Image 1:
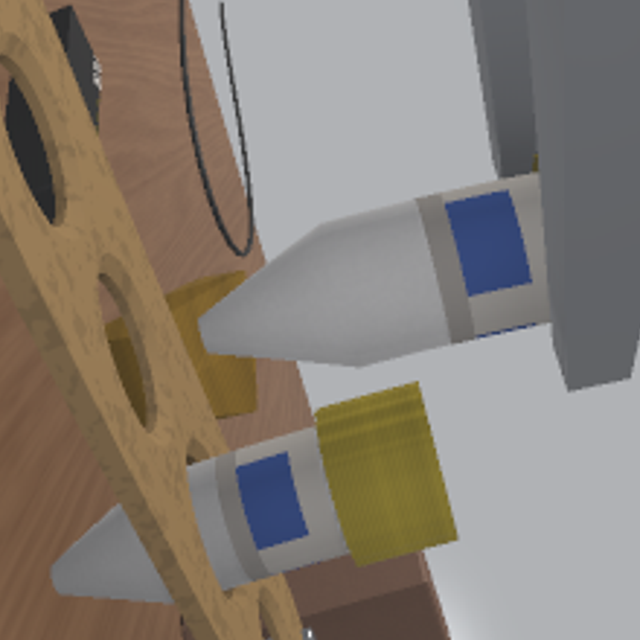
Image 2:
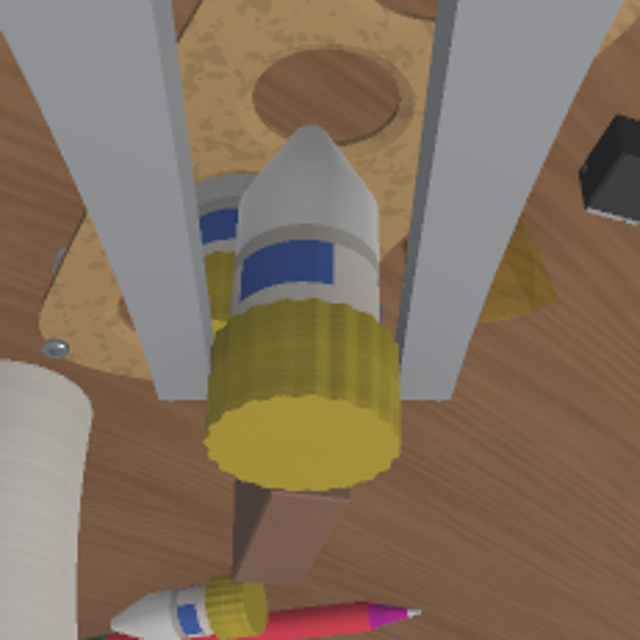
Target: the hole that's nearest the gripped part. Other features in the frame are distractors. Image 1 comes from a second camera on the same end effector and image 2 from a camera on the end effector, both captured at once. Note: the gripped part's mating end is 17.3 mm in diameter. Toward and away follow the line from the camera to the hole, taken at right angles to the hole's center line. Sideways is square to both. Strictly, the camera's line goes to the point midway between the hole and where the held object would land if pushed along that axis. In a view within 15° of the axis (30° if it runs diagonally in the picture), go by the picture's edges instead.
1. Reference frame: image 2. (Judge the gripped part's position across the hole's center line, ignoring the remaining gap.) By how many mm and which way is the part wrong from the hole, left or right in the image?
2.1 mm left
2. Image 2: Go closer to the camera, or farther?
Farther.
